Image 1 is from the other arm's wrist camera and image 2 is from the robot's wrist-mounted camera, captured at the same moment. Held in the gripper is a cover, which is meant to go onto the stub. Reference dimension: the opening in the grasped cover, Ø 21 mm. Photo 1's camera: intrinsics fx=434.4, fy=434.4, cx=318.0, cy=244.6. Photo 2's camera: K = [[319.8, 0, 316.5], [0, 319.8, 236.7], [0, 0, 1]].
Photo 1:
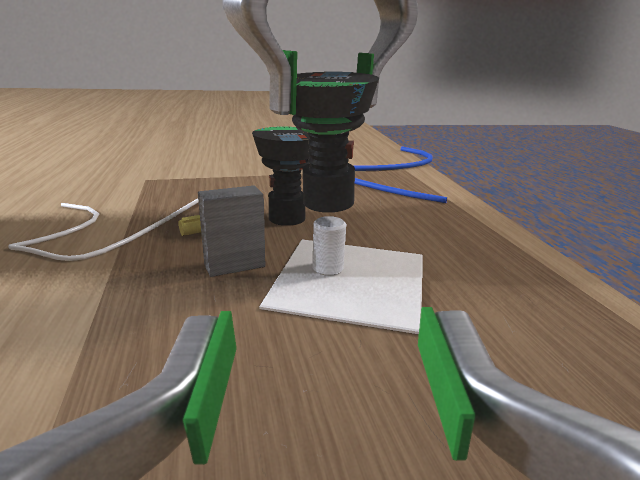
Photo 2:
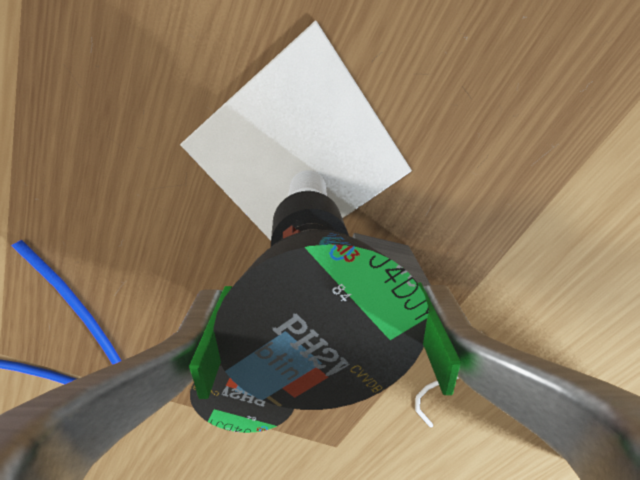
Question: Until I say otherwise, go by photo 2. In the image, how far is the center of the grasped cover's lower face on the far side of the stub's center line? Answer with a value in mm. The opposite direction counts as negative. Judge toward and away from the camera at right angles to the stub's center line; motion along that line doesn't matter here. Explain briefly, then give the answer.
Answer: Photo 2: leading end at (307, 223), stub at (307, 209)
Photo 1: leading end at (328, 202), stub at (330, 221)
Let g be the gap along the axis, d the offset away from photo 2's camera, and s the offset to the right in photo 2
s ≈ 0.2 mm
In photo 2 it looks 6.4 mm out along the axis: 0.38 g + 0.93 d = 6.4
In photo 1 it looks 11.9 mm out along the axis: 0.92 g + 0.29 d - 0.25 s = 11.9
Solving: g = 12.4 mm, d = 1.8 mm
=> 1.8
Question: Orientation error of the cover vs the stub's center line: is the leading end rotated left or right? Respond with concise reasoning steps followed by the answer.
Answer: Leading end at (307, 223)
50 mm back along its center line: (316, 287)
If it were straight, that would be at (305, 289)
The difference has a component of 11.1 px right
At about 3.16 px/mm, that's 11.1 / 3.16 = 3.5 mm
Its tail end leans asin(3.5 / 50) = 4° that way, so its leading end points left
=> left
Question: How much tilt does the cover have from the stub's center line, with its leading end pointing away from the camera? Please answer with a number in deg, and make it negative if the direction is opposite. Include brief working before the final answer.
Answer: If it were straight, the cover would be seen about 25° from end-on
It's seen about 24° from end-on
Its tail end leans 25 - 24 = 1° towards the camera, so its leading end points away from the camera
=> 1
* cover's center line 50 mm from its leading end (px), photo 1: (328, 120)
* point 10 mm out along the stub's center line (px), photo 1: (330, 206)
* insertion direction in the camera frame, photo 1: [-0.03, 0.90, 0.43]
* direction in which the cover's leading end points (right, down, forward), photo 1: [0.02, 0.88, 0.48]
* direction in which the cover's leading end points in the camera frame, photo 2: [-0.09, -0.45, 0.89]
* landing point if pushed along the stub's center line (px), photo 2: (307, 212)
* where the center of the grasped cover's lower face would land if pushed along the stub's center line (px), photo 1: (328, 220)
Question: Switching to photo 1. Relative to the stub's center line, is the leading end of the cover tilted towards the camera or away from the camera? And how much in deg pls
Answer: away, 3°
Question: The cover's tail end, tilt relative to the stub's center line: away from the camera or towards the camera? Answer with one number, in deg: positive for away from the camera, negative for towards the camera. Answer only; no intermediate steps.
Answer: -3
